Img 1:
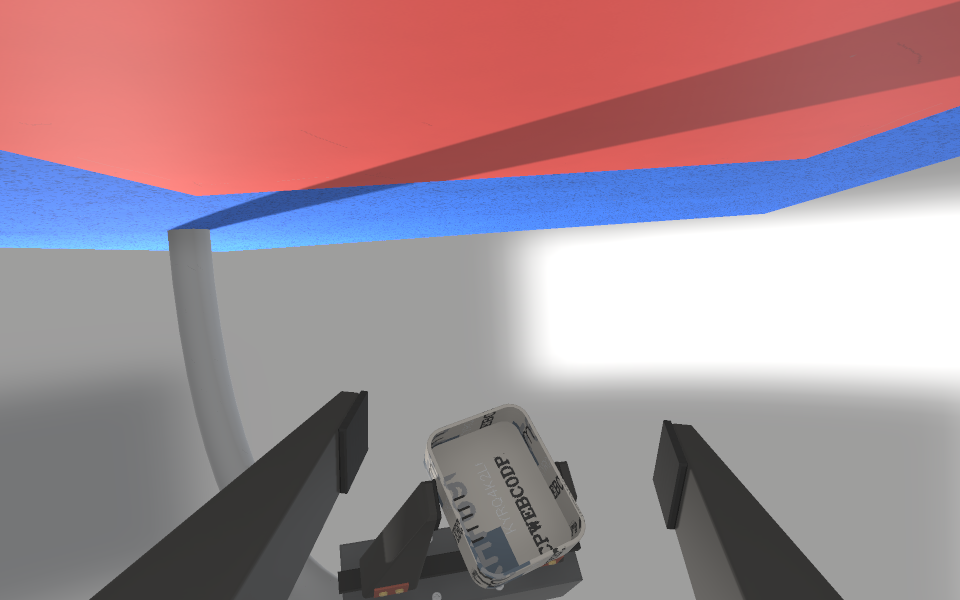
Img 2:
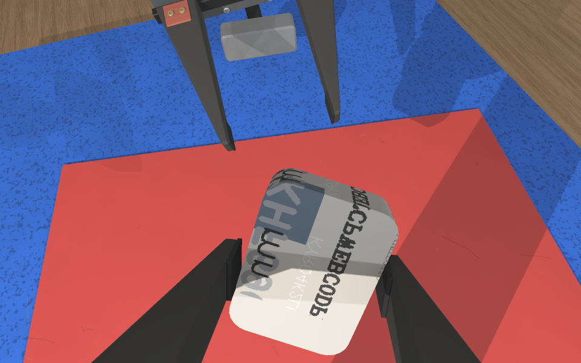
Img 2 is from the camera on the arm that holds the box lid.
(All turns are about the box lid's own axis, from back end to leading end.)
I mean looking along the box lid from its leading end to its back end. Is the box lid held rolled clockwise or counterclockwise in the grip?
Counterclockwise
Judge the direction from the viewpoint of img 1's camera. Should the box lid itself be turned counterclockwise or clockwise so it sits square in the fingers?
Clockwise
